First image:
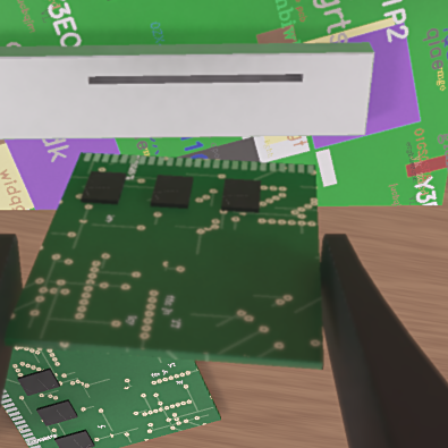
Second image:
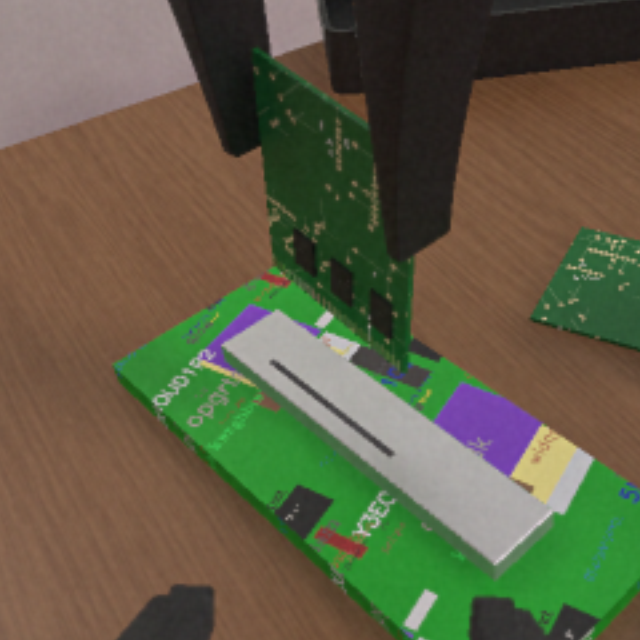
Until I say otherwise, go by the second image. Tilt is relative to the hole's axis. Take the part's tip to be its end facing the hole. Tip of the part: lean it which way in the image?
Right

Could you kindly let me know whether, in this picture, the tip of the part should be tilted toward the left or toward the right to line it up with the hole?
The tip should be tilted toward the right.

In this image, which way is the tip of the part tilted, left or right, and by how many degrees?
Left, 4.5 degrees

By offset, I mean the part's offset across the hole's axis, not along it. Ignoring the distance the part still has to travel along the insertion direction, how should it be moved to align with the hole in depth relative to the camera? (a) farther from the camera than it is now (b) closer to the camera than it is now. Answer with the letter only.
b

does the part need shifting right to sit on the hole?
no

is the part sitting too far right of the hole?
yes

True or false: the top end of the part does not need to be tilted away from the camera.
False

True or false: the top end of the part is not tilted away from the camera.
True
